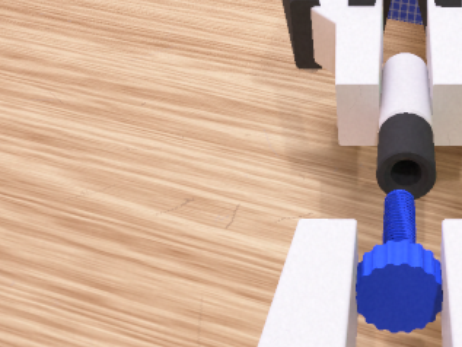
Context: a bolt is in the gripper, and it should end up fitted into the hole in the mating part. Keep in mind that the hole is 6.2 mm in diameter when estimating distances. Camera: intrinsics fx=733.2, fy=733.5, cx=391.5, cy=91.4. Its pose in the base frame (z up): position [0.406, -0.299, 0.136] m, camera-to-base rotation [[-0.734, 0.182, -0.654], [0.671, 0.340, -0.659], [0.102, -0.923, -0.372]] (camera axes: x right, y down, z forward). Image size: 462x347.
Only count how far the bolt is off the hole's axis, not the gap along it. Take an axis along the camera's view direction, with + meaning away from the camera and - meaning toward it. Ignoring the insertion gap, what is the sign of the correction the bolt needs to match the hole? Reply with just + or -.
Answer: -

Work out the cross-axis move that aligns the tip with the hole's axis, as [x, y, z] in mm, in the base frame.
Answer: [-0.7, 0.9, 1.8]

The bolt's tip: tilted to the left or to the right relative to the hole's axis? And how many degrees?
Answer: 0°

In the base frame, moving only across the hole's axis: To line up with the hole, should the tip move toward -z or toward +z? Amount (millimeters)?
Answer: 1.8 mm +z

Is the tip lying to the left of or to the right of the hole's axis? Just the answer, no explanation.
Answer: left

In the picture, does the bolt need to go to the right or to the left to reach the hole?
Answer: It needs to go to the right.

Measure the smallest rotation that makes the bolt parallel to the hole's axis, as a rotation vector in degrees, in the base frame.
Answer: [0, 0, 0]
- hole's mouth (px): [406, 176]
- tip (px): [399, 201]
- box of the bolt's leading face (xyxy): [384, 189, 414, 214]
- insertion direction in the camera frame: [0.01, -0.44, 0.90]
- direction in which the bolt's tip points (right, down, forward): [0.01, -0.44, 0.90]
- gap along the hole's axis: 6.2 mm
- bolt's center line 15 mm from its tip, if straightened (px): [399, 252]
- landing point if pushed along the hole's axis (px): [399, 183]
